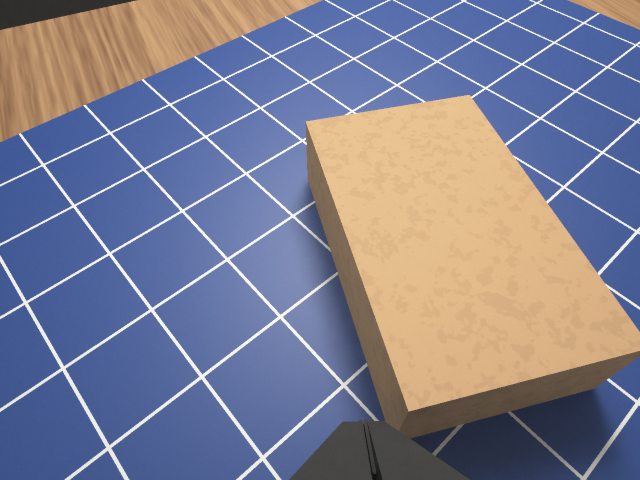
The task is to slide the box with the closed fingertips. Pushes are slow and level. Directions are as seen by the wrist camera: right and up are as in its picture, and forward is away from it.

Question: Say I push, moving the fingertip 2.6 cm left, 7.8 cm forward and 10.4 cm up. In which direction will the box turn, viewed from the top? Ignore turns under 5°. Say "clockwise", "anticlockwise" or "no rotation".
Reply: no rotation

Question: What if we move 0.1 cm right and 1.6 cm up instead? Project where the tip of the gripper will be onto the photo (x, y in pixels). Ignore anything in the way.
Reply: [366, 361]

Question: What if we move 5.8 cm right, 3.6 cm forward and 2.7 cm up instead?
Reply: [541, 295]

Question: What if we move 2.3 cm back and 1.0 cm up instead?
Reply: [374, 430]

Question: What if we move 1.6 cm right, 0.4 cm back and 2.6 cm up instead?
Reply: [435, 323]

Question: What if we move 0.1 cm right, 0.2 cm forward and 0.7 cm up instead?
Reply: [368, 401]
